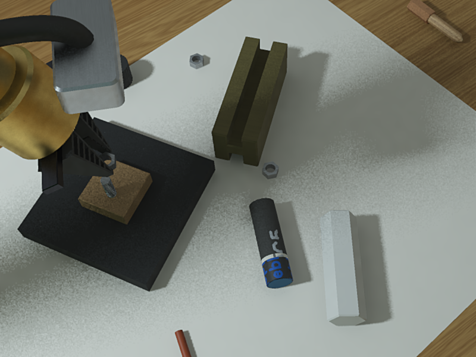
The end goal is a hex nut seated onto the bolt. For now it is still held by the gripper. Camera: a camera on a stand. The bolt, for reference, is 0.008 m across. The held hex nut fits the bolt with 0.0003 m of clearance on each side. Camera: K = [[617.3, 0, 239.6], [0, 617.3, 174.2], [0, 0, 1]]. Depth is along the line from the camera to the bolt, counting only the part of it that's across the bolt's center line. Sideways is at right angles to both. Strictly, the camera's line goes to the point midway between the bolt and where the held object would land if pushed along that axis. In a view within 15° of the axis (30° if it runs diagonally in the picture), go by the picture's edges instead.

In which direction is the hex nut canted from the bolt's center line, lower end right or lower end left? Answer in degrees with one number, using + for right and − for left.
0

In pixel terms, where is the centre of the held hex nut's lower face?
[107, 164]

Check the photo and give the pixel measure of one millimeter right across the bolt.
1.3

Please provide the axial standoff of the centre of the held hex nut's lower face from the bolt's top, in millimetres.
19.5 mm

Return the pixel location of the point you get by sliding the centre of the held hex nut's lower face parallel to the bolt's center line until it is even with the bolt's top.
[113, 177]

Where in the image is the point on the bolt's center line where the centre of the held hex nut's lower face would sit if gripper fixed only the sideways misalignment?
[99, 166]
